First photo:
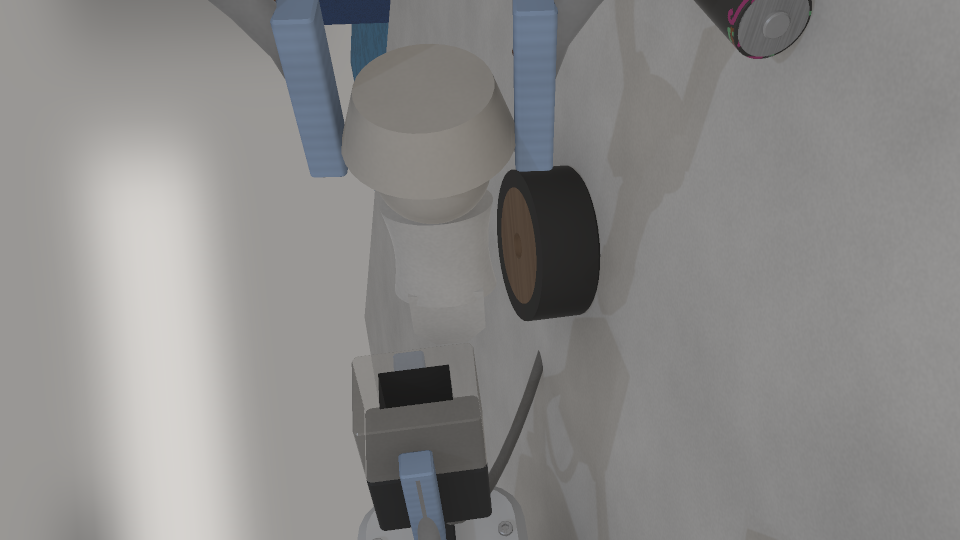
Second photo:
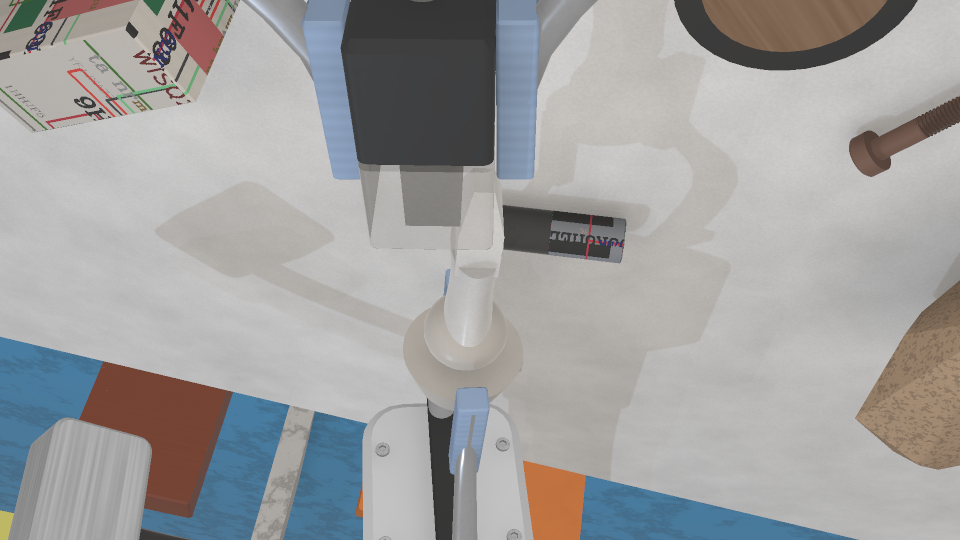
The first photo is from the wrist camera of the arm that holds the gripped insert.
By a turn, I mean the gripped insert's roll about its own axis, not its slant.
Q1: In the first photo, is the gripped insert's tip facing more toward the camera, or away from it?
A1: Away
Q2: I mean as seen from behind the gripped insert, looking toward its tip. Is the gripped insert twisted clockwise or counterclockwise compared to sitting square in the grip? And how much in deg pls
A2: 4° counterclockwise
